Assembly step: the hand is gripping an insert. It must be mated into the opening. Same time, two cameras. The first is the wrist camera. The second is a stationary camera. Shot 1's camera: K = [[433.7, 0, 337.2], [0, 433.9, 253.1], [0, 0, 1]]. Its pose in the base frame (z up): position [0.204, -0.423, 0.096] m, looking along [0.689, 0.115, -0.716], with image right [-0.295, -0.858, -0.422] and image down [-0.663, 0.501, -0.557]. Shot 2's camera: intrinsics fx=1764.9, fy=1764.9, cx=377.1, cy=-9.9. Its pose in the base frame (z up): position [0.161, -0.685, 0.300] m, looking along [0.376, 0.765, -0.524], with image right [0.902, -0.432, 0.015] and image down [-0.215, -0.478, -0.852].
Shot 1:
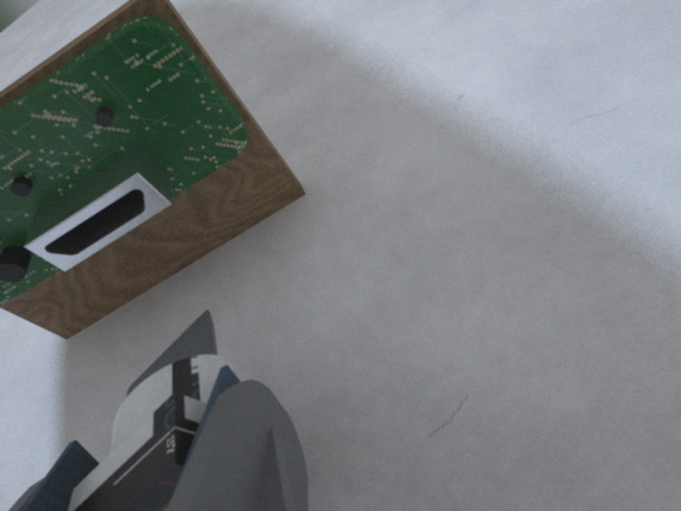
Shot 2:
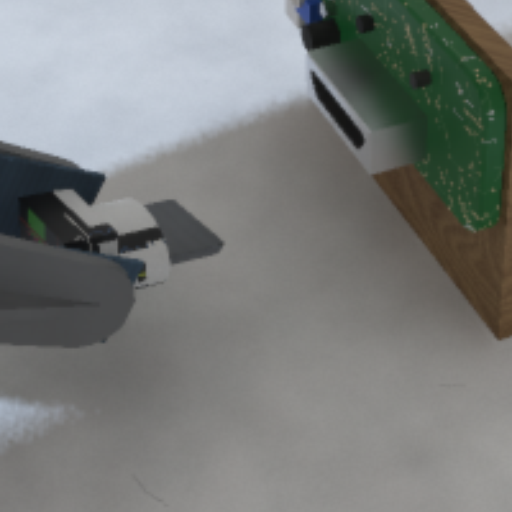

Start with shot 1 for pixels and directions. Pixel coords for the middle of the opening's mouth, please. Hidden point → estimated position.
(99, 226)
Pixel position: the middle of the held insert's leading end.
(174, 352)
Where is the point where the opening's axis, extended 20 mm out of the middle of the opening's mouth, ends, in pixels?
(92, 276)
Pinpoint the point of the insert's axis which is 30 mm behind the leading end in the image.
(175, 473)
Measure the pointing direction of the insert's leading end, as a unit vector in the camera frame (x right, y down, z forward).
[-0.30, -0.55, 0.78]
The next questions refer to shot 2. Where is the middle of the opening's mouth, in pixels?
(336, 111)
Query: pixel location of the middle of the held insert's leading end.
(198, 227)
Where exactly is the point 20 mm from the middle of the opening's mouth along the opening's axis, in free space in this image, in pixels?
(262, 131)
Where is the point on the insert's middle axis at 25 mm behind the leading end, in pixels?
(102, 249)
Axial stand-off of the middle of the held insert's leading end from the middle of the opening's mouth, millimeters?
41.4 mm
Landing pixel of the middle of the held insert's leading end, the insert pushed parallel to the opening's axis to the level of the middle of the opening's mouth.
(354, 183)
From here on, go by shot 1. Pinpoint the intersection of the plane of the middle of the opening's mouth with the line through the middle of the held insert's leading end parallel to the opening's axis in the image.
(169, 238)
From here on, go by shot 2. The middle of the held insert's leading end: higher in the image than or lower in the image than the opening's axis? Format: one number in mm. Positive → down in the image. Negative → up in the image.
18.5
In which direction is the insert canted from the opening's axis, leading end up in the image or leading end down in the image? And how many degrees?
Down, 3°
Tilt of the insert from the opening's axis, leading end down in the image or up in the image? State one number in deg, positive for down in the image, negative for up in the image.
3
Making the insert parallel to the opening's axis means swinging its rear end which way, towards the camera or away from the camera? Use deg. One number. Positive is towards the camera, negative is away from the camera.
-8
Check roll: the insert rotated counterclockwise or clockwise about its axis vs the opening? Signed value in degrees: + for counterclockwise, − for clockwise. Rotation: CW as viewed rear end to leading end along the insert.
13
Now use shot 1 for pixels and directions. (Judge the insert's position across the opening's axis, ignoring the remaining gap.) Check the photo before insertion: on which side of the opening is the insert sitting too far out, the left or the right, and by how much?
The right, 18.3 mm
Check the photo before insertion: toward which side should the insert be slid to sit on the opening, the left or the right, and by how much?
The left, 18.3 mm
